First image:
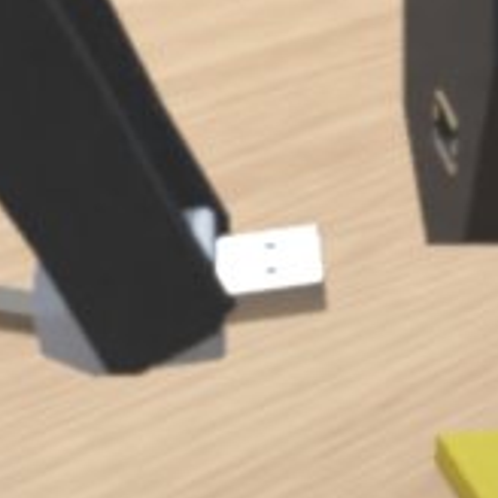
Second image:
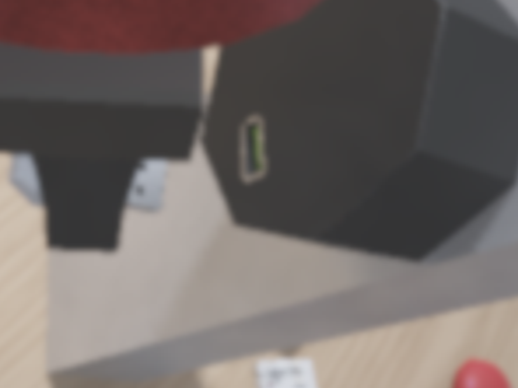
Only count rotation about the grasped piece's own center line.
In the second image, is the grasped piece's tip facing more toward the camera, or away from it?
Away

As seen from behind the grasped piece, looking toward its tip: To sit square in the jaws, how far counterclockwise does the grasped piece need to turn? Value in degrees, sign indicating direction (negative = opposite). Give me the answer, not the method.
14
